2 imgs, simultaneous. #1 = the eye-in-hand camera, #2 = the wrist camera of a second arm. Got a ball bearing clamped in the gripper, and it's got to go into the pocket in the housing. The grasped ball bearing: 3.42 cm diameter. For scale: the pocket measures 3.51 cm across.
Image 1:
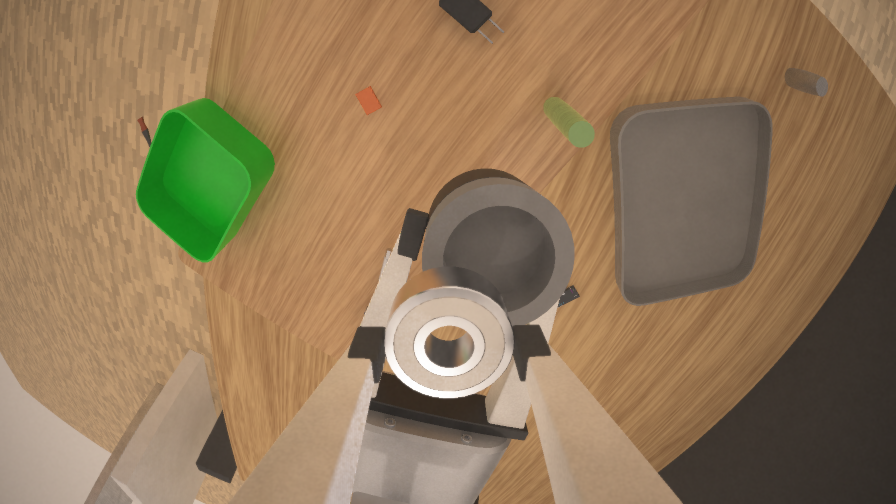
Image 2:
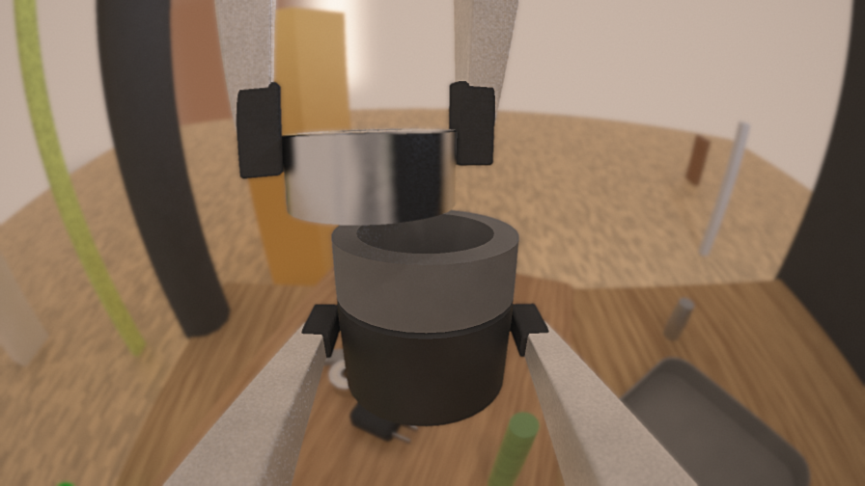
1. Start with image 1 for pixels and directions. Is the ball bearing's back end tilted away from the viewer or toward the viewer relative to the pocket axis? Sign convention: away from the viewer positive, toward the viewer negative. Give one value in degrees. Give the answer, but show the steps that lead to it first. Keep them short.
If it were straight, the ball bearing would be seen about 28° from end-on
It's seen about 28° from end-on
Its back end leans 28 - 28 = 0°
Answer: 0

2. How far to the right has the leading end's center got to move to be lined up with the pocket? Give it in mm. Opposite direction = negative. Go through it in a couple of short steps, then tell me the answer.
Leading end at [448, 321], pocket at [500, 262]
Gap along the axis ≈ 11.3 mm
Pushed straight in, it lands at [448, 304]
Its miss has a component of 59.0 px to the left
Scale that way ≈ 3.22 px/mm
Offset = 59.0 / 3.22 = 18.3 mm
Answer: 18.3

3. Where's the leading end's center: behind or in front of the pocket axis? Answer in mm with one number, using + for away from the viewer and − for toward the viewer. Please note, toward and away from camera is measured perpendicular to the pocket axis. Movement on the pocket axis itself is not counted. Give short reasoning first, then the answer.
Image 1: leading end at [448, 321], pocket at [500, 262]
Image 2: leading end at [370, 202], pocket at [425, 230]
Let g be the gap along the axis, d the offset away from image 1's camera, and s the offset to the right in image 1
s ≈ -18.4 mm
In image 1 it looks 10.4 mm out along the axis: 0.36 g + 0.91 d + 0.2 s = 10.4
In image 2 it looks 5.5 mm out along the axis: 0.96 g - 0.25 d + 0.13 s = 5.5
Solving: g = 11.1 mm, d = 11.1 mm
Answer: 11.1

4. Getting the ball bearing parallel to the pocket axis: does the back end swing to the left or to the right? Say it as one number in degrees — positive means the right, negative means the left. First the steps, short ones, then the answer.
Leading end at [448, 321]
10 mm back along its center line: [449, 338]
If it were straight, that would be at [448, 338]
The difference has a component of 0.1 px to the right
At about 3.71 px/mm, that's 0.1 / 3.71 = 0.0 mm
Its back end leans asin(0.0 / 10) = 0° that way
Answer: 0

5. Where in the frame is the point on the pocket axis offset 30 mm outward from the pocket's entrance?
[517, 304]

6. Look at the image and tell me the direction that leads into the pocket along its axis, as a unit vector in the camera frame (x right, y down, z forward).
[-0.01, -0.31, 0.95]

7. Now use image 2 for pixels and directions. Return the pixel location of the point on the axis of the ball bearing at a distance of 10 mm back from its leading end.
[369, 153]

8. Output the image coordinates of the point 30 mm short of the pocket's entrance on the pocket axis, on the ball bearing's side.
[425, 110]

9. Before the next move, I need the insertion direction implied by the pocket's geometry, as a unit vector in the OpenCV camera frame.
[-0.01, 0.95, 0.32]

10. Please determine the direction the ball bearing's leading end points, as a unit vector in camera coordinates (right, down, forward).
[-0.01, 0.95, 0.31]

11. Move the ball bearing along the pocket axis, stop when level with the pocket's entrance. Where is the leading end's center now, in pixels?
[372, 254]

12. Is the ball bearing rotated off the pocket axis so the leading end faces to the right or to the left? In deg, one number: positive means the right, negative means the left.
0

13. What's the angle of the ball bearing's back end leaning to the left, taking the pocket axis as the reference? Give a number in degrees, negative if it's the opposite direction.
0
